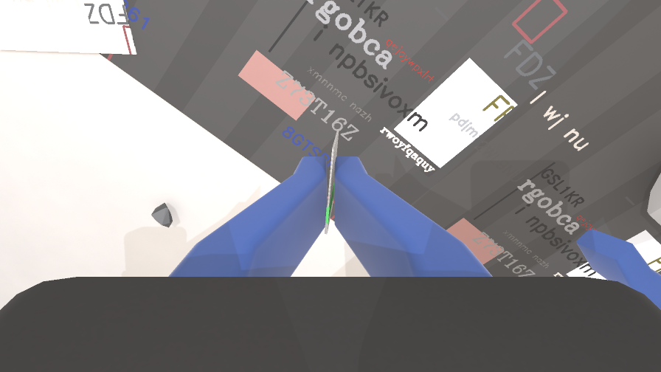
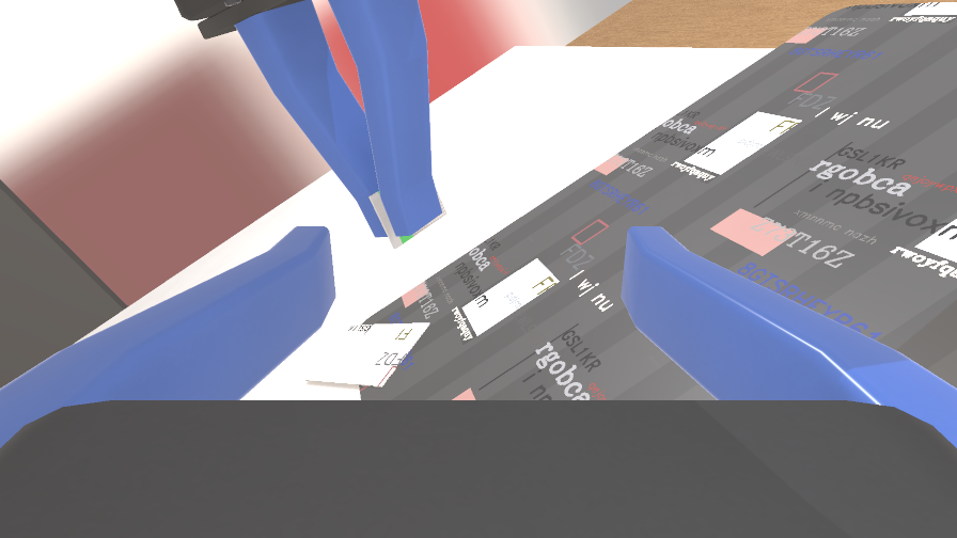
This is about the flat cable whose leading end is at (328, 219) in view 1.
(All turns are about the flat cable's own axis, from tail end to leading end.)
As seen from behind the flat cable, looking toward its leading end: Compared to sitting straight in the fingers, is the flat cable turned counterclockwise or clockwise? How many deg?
clockwise, 5.2°
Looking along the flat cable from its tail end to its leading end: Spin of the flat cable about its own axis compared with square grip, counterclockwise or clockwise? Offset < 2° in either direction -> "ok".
clockwise
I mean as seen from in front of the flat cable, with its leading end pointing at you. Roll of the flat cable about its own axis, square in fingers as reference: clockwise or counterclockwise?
counterclockwise
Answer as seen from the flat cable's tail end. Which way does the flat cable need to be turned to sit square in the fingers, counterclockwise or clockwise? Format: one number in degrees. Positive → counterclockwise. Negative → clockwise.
5.2
